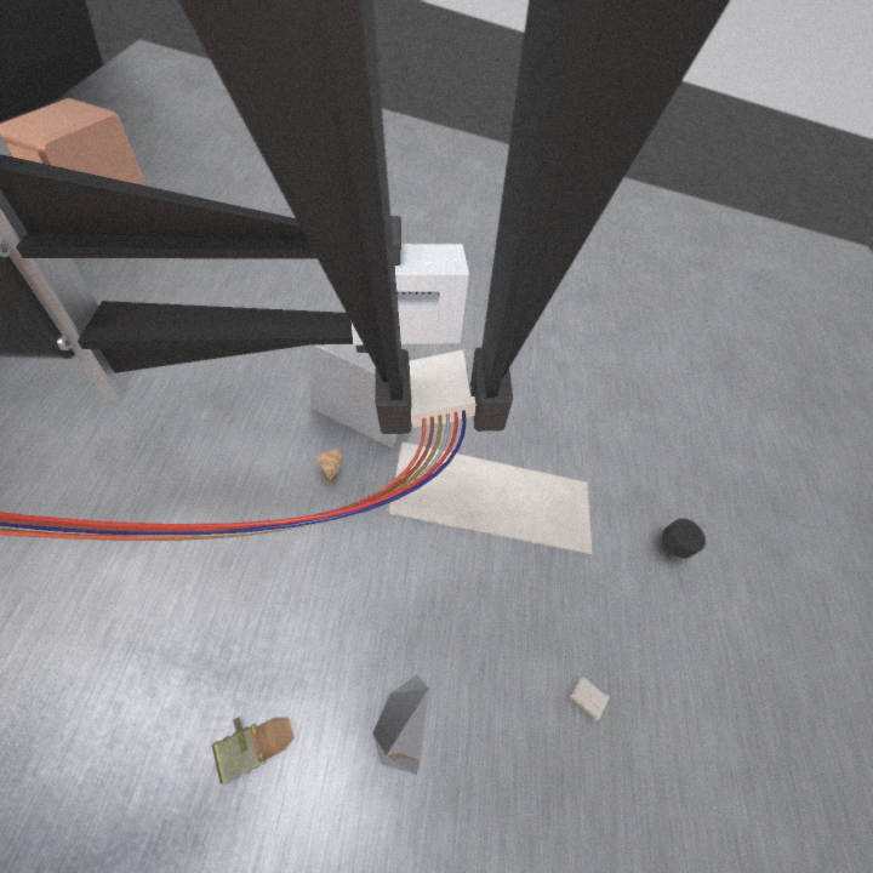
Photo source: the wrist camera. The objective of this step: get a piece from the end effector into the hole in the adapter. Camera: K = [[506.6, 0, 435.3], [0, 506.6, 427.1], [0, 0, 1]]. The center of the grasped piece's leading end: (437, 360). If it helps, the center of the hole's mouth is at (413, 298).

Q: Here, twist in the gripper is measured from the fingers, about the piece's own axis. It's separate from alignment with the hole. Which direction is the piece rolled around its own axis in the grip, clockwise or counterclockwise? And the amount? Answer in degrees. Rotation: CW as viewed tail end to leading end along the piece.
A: counterclockwise, 12°

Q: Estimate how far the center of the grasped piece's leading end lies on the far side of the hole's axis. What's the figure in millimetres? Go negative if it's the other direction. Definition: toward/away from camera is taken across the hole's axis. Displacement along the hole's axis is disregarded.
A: 0.5

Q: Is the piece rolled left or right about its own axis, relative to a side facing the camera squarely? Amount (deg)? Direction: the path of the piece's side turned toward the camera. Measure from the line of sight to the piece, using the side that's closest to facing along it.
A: left, 7°

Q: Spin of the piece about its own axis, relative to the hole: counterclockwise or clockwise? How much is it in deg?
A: counterclockwise, 15°

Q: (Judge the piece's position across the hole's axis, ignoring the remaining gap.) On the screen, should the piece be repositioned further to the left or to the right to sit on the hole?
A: It should be repositioned further to the left.

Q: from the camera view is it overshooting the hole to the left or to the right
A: to the right

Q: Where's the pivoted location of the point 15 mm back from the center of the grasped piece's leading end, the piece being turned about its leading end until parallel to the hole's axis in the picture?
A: (442, 401)

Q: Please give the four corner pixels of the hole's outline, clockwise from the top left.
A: (387, 291), (440, 291), (439, 305), (388, 305)

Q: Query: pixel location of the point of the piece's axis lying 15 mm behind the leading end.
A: (442, 402)

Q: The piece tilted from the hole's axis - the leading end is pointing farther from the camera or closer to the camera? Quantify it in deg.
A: closer, 1°

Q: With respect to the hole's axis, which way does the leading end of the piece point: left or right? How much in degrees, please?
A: right, 1°

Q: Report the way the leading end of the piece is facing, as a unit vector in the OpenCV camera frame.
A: [-0.08, -0.78, 0.61]

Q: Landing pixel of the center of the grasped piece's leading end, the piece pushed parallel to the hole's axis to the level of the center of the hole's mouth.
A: (428, 298)
